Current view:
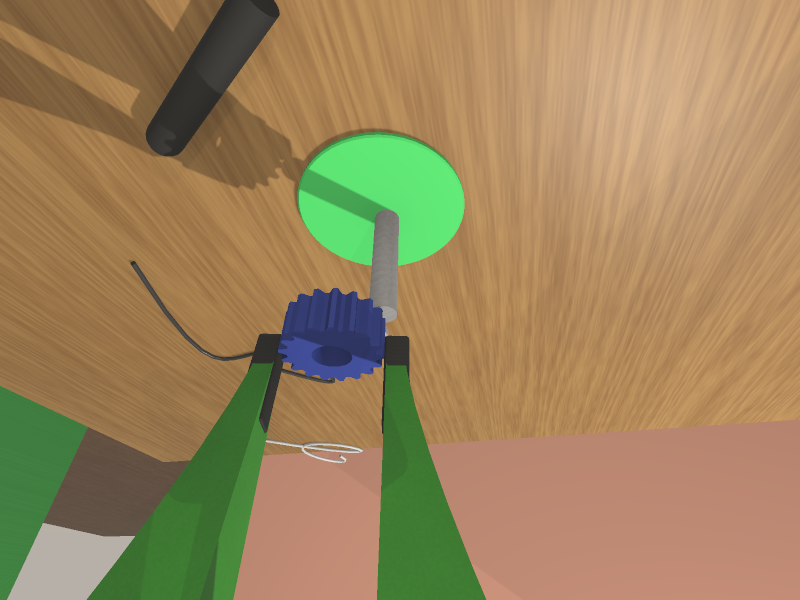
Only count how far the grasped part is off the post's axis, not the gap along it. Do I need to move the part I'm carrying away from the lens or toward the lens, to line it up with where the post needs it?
I need to move it away from the lens.

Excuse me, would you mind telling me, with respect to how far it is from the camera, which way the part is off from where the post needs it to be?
Too near the camera

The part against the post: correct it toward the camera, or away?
away

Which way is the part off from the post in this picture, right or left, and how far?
Left, 17.4 mm

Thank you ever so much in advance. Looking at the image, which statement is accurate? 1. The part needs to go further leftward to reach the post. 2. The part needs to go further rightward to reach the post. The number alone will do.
2
